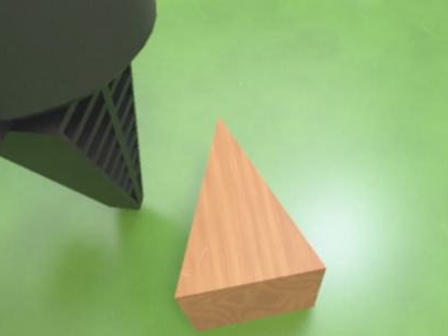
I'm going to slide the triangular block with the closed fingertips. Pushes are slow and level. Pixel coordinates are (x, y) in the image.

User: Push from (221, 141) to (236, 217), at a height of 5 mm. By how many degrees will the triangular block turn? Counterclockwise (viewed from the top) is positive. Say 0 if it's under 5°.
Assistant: 0
